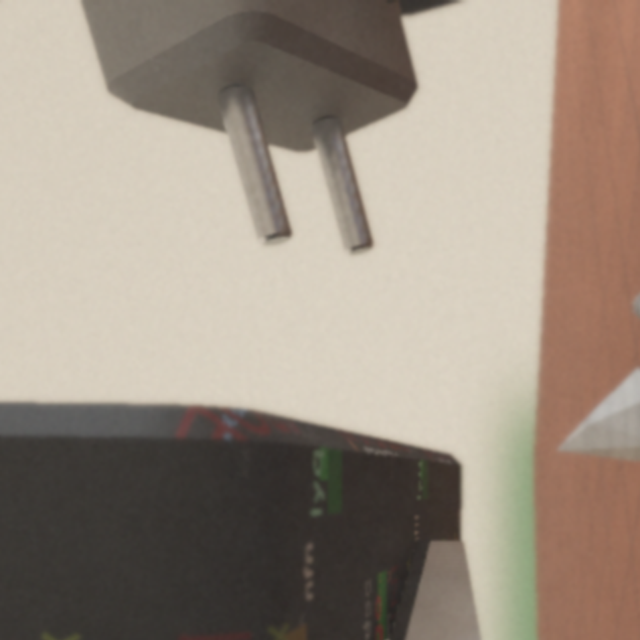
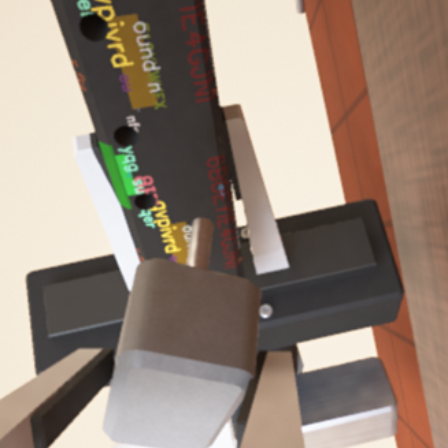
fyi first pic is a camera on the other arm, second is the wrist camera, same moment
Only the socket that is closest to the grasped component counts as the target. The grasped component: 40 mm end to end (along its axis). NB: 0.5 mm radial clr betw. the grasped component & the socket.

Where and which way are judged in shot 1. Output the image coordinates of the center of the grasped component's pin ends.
[321, 247]
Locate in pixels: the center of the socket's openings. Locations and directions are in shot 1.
[261, 440]
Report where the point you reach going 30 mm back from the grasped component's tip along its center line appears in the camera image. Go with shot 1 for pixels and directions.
[254, 3]
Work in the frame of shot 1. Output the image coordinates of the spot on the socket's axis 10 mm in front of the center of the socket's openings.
[260, 365]
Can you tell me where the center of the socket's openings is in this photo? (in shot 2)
[136, 170]
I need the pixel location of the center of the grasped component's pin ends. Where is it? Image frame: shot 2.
[193, 250]
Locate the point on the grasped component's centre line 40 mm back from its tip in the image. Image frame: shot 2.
[170, 416]
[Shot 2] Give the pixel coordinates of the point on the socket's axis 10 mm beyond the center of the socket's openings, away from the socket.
[140, 199]
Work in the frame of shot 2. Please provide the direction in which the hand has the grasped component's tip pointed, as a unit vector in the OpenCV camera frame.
[0.02, -0.87, 0.49]
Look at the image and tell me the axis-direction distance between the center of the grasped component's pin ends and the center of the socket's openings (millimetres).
25 mm
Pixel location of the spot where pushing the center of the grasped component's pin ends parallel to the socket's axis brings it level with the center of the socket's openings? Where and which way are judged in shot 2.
[179, 176]
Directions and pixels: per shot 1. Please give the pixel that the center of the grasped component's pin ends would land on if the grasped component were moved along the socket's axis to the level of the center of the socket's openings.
[322, 439]
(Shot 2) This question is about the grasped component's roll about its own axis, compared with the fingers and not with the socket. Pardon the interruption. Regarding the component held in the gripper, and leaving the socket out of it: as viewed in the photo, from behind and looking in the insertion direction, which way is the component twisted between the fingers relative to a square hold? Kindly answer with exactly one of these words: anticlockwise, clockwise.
clockwise
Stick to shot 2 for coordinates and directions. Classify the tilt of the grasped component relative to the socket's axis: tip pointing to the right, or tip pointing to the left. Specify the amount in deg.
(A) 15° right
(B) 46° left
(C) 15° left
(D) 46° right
A
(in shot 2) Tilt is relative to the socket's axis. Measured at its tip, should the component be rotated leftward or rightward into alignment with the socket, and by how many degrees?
Leftward, 15°
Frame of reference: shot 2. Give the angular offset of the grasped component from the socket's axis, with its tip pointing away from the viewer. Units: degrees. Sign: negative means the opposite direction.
-5
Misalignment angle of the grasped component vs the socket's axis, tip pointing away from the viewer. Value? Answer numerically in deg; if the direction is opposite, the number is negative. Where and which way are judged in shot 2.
-5
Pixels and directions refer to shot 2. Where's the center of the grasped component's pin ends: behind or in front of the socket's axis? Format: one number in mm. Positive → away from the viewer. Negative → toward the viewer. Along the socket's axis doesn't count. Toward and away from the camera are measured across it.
3
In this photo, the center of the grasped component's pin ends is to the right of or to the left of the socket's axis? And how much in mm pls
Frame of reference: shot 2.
right, 10 mm
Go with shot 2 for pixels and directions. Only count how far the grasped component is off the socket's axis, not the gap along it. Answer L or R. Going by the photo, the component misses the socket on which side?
R
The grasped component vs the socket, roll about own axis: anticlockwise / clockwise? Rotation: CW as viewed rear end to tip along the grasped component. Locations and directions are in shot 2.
clockwise
